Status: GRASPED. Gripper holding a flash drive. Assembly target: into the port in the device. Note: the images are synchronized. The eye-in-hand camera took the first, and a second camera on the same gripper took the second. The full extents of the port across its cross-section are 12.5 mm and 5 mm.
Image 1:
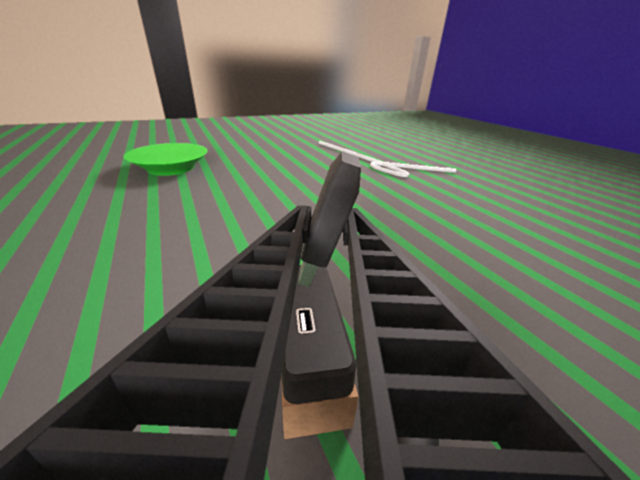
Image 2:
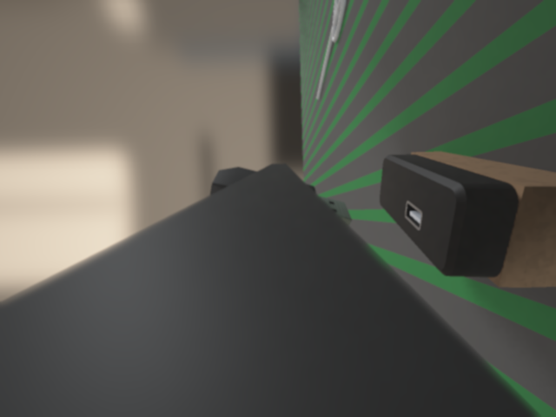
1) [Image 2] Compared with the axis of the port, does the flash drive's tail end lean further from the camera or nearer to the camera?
nearer
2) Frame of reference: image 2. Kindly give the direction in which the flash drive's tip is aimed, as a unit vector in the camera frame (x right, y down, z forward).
[0.97, 0.23, 0.12]
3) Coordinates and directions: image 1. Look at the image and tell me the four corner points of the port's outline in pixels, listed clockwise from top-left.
x=298, y=310, x=309, y=309, x=313, y=330, x=300, y=331
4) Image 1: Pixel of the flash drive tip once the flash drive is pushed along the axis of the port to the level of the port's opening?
x=305, y=322
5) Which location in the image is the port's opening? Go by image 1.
x=305, y=319
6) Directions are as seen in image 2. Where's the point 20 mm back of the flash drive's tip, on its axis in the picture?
x=290, y=202
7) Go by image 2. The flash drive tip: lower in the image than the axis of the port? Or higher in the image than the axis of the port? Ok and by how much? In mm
0.5 mm lower
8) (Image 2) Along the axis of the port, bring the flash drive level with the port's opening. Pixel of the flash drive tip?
x=414, y=216
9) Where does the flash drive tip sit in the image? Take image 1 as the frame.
x=305, y=275
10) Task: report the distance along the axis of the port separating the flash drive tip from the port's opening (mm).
22.8
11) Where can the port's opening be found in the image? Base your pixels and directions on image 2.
x=413, y=214
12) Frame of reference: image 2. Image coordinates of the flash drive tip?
x=346, y=215
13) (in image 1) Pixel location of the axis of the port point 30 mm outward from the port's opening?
x=305, y=256
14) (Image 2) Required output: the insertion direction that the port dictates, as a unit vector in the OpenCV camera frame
[1.00, 0.01, -0.10]
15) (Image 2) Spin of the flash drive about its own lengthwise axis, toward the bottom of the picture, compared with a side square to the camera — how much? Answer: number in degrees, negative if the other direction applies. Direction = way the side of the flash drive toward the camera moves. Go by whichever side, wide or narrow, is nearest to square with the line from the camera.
27
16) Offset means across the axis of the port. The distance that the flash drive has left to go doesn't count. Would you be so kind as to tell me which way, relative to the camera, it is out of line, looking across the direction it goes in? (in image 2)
Toward the camera
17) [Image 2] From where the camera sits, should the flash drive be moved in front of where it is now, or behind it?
behind
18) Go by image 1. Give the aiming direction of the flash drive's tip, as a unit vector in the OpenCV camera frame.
[-0.32, 0.82, 0.47]
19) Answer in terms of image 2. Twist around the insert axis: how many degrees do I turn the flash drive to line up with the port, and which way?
11°, counterclockwise
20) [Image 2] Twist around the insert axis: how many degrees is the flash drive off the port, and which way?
11°, clockwise
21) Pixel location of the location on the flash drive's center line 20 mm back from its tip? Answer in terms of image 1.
x=322, y=231
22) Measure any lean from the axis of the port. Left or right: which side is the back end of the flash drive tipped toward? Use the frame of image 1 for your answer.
Right
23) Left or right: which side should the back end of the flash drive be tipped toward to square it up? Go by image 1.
Left
